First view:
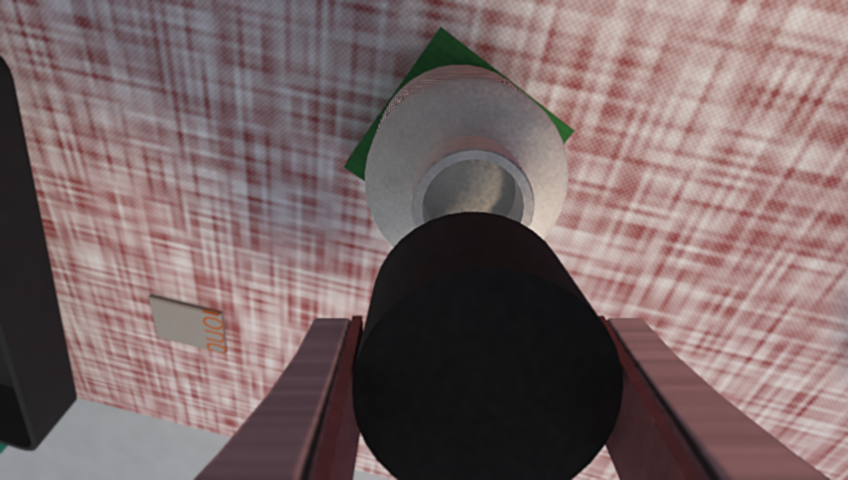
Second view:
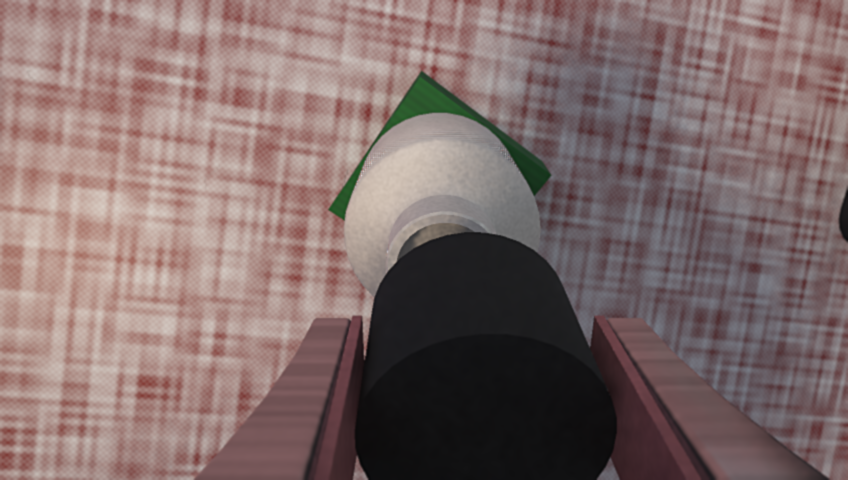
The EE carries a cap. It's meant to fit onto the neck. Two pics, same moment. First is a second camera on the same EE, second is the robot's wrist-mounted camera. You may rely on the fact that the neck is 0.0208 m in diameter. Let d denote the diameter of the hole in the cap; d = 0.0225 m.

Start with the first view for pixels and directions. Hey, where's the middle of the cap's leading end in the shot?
(470, 306)

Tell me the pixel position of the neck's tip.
(473, 209)

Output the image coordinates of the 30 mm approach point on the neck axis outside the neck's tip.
(493, 289)

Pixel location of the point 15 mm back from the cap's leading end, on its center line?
(481, 364)

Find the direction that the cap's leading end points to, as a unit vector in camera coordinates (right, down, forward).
[0.00, -0.29, 0.96]

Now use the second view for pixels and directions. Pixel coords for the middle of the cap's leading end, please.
(469, 319)

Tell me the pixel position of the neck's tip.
(444, 268)

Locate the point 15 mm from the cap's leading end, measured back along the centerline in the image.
(479, 398)

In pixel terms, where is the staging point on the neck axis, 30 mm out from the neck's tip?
(452, 367)

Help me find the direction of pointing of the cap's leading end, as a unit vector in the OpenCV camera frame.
[0.00, -0.44, 0.90]

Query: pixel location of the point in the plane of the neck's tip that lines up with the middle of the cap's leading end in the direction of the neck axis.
(458, 244)

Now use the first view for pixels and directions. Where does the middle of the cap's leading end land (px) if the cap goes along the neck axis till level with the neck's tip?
(458, 234)

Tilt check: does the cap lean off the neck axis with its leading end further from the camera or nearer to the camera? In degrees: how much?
5 degrees further

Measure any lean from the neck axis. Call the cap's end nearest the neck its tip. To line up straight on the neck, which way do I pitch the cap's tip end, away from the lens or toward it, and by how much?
Toward the lens, 5°

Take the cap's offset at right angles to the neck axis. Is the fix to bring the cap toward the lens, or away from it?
Toward the lens, 4.0 mm.

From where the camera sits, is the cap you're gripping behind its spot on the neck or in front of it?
Behind

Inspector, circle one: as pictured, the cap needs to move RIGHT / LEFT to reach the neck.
Right

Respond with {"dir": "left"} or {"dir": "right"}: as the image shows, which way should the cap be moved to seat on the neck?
{"dir": "right"}

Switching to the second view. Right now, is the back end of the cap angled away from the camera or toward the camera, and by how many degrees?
Away from the camera, 5 degrees

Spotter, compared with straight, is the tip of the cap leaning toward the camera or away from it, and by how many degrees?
Toward the camera, 5°
